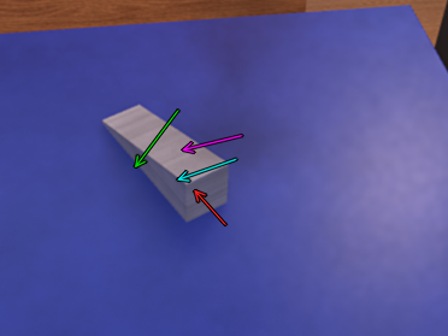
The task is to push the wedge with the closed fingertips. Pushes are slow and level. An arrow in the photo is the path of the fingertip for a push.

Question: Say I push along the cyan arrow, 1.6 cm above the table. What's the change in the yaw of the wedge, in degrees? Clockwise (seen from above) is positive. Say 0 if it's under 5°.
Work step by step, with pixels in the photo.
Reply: The push goes from (236, 159) to (178, 179).
In the photo, it goes mostly left.
The center of mass is at (173, 161). Projected to the push's height, it's at (172, 157).
The push's line passes below the center of mass.
Pushing left, below the center of mass, turns it clockwise.
Answer: 31
